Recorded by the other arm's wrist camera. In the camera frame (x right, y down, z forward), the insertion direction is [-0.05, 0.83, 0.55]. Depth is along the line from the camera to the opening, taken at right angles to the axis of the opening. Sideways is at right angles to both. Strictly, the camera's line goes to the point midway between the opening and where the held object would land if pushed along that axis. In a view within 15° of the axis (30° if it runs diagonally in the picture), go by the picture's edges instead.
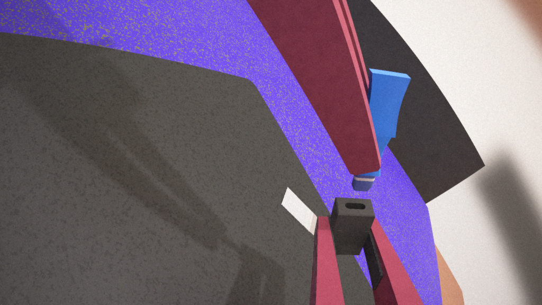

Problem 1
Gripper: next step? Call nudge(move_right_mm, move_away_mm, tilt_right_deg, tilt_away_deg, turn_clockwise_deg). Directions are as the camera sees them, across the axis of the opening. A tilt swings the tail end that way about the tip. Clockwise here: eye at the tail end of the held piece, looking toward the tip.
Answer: nudge(0.0, -0.2, 0, 0, 0)
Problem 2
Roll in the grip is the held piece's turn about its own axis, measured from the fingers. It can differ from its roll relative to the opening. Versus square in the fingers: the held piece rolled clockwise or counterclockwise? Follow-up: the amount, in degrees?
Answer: counterclockwise, 16.2 degrees
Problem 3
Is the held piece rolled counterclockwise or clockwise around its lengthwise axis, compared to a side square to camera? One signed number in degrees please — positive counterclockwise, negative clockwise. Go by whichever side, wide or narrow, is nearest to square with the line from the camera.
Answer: 20.3
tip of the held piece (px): [360, 189]
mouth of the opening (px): [355, 206]
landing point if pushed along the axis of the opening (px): [355, 205]
